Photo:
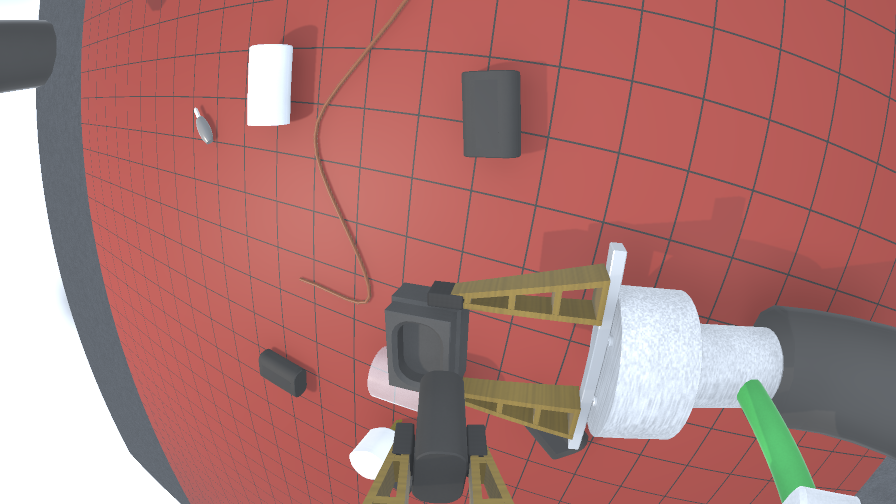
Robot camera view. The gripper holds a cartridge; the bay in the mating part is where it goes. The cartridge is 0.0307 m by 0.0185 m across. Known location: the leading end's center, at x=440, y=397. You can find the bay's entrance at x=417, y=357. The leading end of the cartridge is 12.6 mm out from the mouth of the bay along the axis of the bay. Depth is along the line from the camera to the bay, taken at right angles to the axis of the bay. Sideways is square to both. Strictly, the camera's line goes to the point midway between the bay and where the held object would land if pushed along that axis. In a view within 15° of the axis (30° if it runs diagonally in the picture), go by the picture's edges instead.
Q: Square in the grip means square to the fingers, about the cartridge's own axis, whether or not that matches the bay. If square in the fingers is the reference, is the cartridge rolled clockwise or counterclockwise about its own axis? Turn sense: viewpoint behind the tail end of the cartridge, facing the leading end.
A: Clockwise

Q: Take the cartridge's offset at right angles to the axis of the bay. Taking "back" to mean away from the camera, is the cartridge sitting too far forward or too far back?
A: too far back

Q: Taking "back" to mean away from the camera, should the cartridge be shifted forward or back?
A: forward

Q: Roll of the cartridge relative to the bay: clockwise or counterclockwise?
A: Clockwise

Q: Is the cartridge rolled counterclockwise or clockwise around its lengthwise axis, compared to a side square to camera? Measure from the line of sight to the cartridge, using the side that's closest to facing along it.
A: Clockwise
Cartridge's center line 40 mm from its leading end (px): x=439, y=468
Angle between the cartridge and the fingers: 0.0 degrees
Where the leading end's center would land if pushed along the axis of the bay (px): x=449, y=380
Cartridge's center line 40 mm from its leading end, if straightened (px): x=406, y=463
